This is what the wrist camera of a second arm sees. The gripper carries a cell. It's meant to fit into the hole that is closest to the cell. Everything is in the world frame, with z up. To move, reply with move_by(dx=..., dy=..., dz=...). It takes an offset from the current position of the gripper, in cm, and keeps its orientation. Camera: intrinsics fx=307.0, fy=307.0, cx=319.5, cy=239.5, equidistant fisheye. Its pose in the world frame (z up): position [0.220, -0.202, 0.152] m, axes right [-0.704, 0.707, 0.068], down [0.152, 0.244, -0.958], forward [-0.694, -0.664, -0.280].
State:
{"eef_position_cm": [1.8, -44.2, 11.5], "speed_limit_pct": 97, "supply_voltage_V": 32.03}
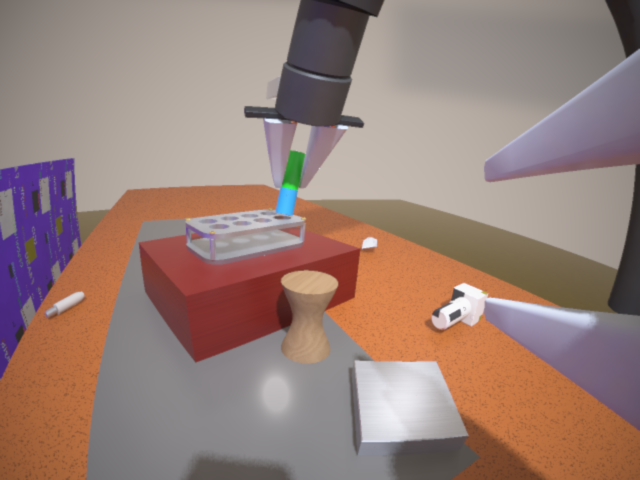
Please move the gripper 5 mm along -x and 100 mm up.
move_by(dx=-0.5, dy=0.0, dz=10.0)
